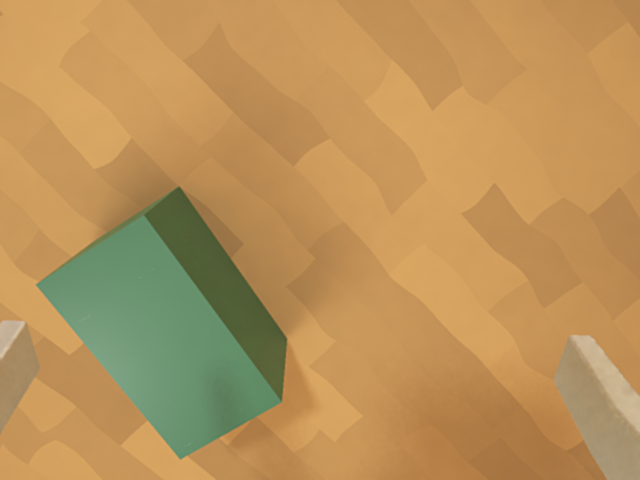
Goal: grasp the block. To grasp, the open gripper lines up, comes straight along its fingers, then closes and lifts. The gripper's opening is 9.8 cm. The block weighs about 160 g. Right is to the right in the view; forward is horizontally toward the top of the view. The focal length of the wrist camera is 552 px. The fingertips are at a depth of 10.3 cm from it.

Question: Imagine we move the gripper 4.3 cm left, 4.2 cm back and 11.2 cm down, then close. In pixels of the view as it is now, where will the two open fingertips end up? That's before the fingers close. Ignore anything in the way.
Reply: [74, 311] and [320, 318]

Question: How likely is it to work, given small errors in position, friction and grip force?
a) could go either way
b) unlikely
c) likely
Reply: c

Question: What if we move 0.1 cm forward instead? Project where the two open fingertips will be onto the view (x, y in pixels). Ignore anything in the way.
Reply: [32, 339] and [561, 352]
